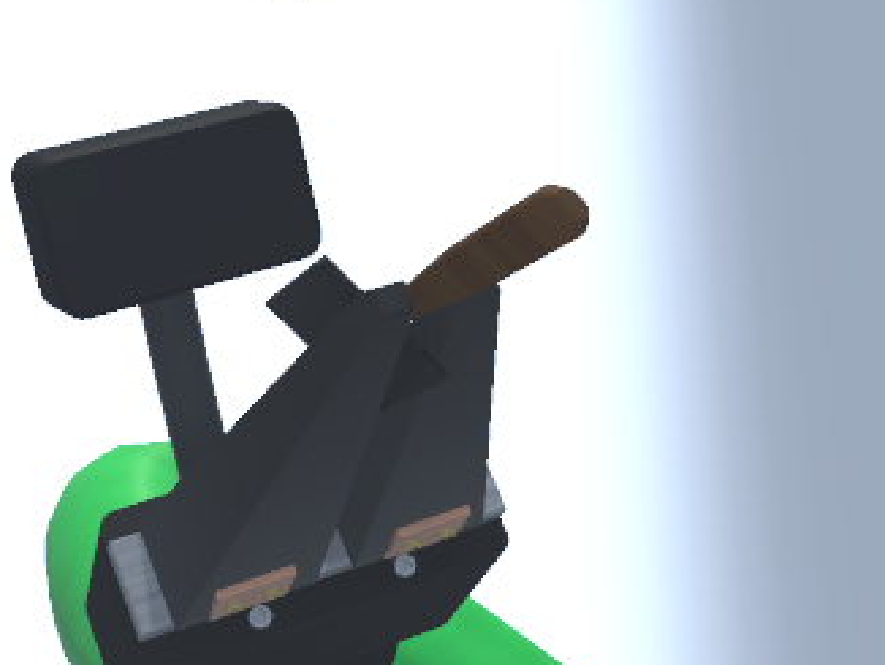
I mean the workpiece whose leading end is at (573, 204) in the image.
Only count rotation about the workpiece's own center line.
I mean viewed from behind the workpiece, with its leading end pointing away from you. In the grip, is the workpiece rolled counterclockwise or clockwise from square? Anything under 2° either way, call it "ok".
clockwise

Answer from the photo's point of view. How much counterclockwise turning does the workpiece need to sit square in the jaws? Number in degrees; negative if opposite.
-30

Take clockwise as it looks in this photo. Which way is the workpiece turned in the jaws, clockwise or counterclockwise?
counterclockwise
